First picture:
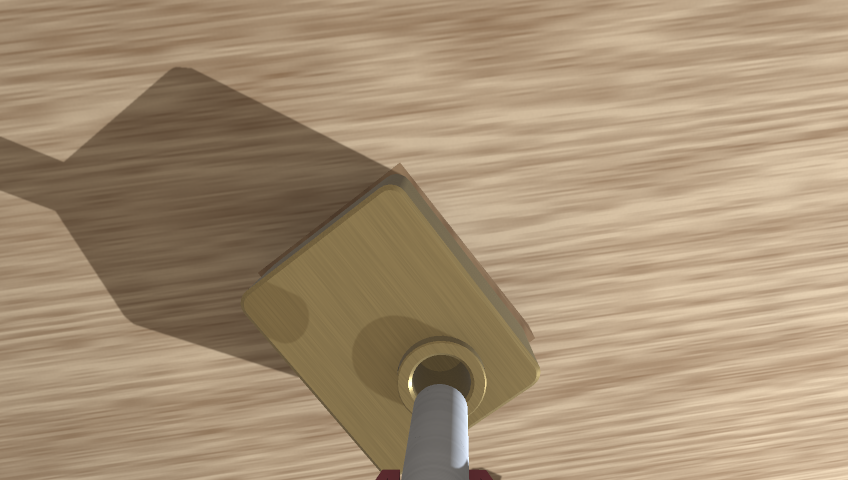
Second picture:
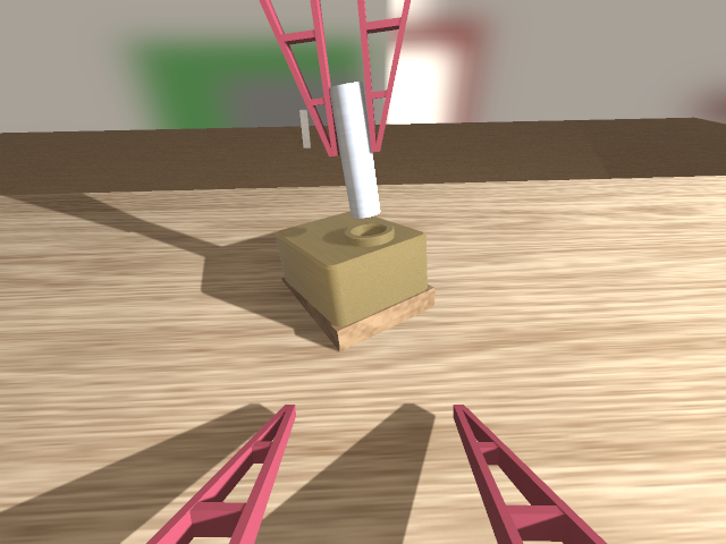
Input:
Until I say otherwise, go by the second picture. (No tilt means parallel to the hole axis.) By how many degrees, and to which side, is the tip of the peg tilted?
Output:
3° to the right
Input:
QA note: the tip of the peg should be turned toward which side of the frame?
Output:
Left
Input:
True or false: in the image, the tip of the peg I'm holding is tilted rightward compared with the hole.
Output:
True
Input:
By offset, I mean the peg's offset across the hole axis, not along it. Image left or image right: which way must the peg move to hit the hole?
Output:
Image right
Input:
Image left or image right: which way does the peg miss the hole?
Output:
Image left
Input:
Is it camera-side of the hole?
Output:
Yes.
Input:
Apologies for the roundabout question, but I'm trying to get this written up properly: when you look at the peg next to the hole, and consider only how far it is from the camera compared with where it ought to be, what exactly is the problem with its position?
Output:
It's too close to the camera
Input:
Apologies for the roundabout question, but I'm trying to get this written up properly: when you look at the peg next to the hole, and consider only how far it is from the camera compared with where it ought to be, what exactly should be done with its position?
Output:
Move it farther from the camera
